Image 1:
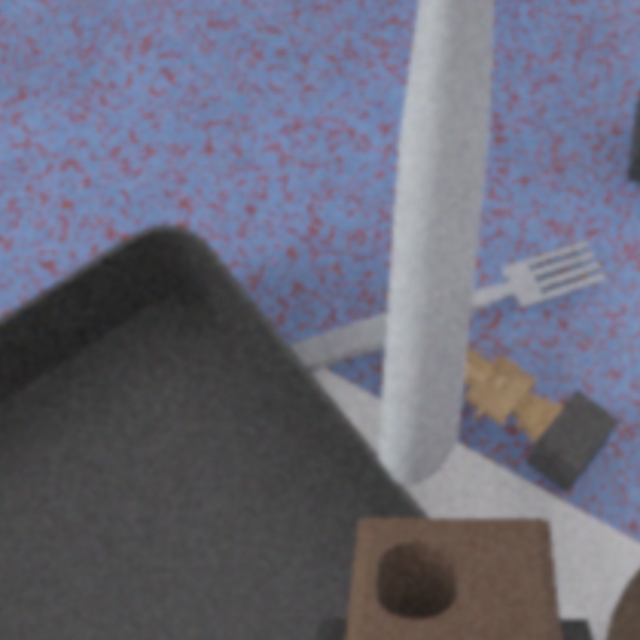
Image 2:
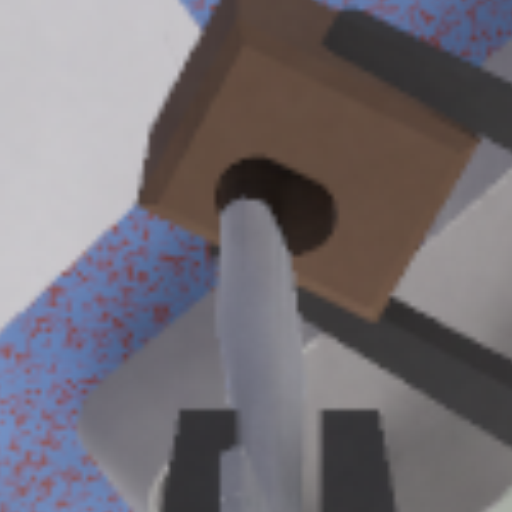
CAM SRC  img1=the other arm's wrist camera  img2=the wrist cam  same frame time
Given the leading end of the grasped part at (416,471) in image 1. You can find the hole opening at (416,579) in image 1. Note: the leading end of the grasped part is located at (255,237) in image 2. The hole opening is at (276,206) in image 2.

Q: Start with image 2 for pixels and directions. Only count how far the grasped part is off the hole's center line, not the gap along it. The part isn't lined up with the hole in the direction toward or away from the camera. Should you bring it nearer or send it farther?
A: Farther

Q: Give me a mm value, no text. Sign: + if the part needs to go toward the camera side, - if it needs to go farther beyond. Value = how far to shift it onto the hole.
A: -1.7

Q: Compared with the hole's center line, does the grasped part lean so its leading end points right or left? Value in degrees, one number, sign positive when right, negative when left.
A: -1.1

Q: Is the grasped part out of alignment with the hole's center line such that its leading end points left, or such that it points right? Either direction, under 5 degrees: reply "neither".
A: neither

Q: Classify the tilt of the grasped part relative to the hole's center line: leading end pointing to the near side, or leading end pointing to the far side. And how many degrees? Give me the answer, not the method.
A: Far side, 4.9 degrees

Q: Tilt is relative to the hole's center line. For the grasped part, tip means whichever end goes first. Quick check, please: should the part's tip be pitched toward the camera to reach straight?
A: Yes

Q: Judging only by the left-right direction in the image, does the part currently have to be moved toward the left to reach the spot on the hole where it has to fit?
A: No

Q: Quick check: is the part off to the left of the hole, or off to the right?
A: It's off to the left.

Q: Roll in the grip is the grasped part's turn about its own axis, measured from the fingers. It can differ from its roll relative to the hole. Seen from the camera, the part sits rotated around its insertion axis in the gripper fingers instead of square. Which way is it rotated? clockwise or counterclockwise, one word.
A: counterclockwise

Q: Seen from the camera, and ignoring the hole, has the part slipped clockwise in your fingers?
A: No

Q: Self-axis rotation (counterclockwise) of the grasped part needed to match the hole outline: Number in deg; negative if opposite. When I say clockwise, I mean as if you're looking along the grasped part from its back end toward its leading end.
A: 39.5
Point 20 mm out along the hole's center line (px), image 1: (414,470)
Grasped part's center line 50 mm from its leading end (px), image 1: (445,134)
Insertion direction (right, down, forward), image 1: [0.00, 0.86, 0.51]
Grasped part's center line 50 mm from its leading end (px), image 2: (262,359)
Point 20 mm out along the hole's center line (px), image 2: (277,256)
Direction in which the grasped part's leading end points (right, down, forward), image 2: [-0.04, -0.12, 0.99]
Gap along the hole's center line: 17.3 mm
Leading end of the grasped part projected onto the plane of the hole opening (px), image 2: (255,194)
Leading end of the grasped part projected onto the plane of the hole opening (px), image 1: (418,564)
